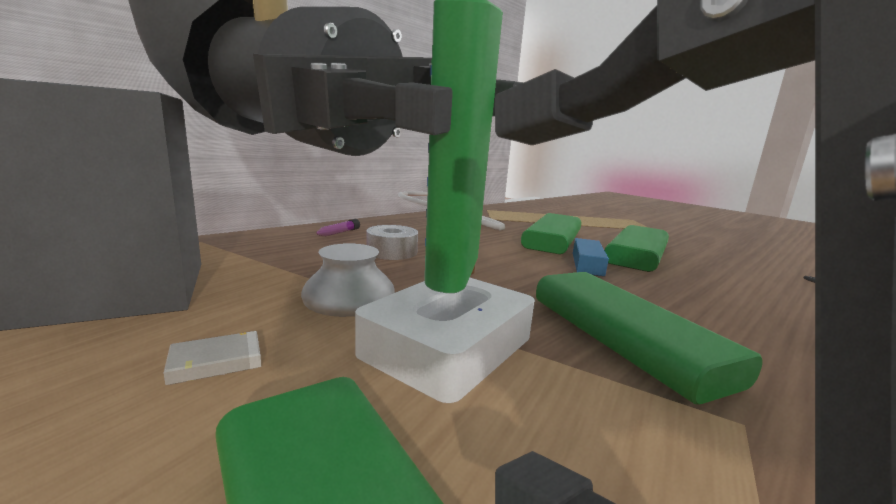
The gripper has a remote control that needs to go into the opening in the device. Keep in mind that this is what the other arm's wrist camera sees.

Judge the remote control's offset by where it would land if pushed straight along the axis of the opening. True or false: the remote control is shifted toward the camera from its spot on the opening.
True

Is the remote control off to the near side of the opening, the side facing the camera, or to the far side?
near

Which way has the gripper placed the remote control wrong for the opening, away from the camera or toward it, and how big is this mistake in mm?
Toward the camera, 2 mm.

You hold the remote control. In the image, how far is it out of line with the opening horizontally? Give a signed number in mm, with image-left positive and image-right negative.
+2 mm

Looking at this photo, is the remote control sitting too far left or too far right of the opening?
It's sitting too far left.

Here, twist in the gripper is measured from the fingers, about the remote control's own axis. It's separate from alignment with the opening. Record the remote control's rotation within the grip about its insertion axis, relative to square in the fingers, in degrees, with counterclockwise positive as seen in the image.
+22°

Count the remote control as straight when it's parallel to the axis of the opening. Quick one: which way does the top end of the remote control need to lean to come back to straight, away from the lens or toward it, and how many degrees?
Away from the lens, 11°

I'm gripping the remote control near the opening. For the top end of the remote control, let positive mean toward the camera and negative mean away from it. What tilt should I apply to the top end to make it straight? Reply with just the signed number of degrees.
-11

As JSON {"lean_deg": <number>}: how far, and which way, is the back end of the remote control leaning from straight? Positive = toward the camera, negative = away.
{"lean_deg": 11}

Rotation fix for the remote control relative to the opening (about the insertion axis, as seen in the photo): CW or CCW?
CW
